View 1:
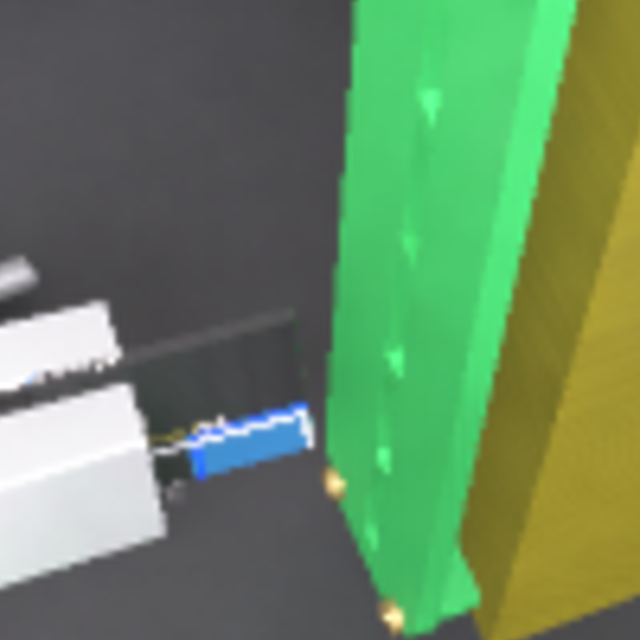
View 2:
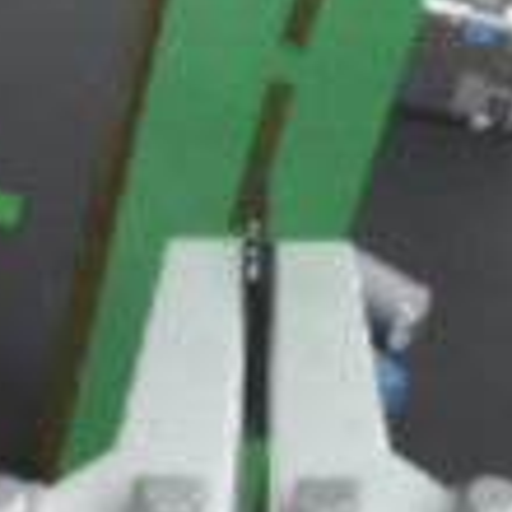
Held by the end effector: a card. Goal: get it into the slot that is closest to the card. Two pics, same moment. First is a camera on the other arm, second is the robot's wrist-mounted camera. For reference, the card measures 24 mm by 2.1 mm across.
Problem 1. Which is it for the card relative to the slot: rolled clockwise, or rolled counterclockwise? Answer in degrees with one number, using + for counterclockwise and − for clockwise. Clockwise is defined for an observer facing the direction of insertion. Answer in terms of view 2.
15
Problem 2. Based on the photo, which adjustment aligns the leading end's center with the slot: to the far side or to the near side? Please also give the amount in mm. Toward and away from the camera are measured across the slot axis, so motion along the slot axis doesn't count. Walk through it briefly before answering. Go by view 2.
View 2: leading end at (262, 233), slot at (258, 162)
View 1: leading end at (302, 378), slot at (399, 320)
Let g be the gap along the axis, d the offset away from view 2's camera, and s the offset to the right in view 2
s ≈ -1.3 mm
In view 2 it looks 9.7 mm out along the axis: 0.43 g + 0.9 d + 0.01 s = 9.7
In view 1 it looks 13.2 mm out along the axis: 0.98 g + 0.15 d - 0.17 s = 13.2
Solving: g = 12.5 mm, d = 4.8 mm
Answer: Near side, 4.8 mm
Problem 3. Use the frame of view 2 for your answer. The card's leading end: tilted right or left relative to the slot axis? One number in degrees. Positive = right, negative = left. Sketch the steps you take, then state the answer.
Leading end at (262, 233)
30 mm back along its center line: (258, 353)
If it were straight, that would be at (284, 351)
The difference has a component of 25.4 px left
At about 8.23 px/mm, that's 25.4 / 8.23 = 3.1 mm
Its back end leans asin(3.1 / 30) = 6° that way, so its leading end points right
Answer: 6
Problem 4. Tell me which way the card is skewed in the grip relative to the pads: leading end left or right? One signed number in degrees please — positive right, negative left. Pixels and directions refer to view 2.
0
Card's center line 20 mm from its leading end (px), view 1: (141, 422)
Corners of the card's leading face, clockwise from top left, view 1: (291, 306), (296, 319), (313, 446), (308, 433)
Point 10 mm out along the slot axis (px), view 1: (320, 348)
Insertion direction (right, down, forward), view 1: [0.93, -0.33, 0.12]
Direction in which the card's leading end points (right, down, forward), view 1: [0.96, -0.26, 0.05]
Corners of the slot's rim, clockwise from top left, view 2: (269, 77), (296, 84), (249, 241), (223, 236)
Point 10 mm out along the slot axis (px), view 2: (264, 193)
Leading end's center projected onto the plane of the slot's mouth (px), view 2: (255, 193)
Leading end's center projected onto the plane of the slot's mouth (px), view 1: (399, 344)
